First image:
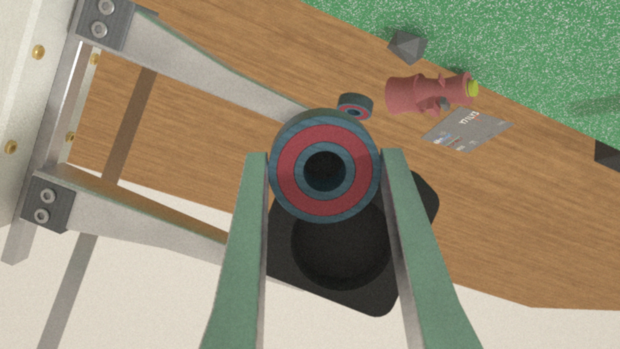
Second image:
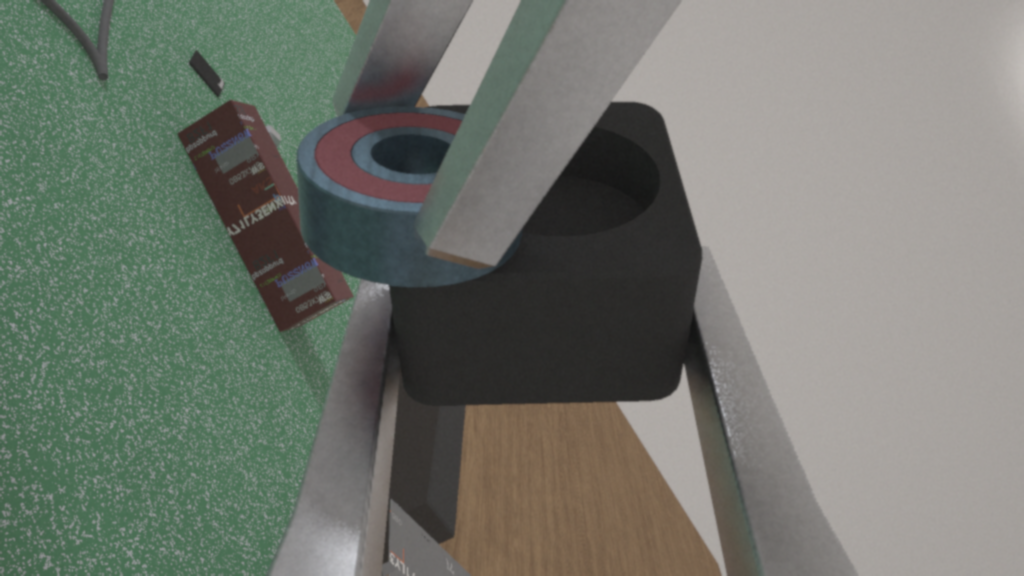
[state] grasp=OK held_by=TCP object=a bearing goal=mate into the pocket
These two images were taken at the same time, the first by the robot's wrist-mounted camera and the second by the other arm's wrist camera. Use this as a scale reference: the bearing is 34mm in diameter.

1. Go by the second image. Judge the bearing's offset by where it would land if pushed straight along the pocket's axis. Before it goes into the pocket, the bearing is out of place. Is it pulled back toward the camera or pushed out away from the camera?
Pulled back
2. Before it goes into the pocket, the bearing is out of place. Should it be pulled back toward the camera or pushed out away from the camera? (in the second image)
Pushed out
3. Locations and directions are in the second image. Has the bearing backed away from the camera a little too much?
No
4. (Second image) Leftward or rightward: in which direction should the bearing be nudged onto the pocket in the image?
Rightward
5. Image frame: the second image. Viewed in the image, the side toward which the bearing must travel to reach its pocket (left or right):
Right
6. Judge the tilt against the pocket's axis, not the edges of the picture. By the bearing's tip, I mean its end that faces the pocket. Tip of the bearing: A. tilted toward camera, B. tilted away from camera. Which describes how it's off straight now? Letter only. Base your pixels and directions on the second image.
A
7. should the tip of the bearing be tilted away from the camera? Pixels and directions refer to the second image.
yes
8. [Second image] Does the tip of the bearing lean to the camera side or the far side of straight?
It leans to the camera side, by 6°.
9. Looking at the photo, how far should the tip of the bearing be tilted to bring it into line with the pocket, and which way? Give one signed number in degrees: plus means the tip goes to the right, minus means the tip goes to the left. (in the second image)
6°
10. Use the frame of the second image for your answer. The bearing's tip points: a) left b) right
a
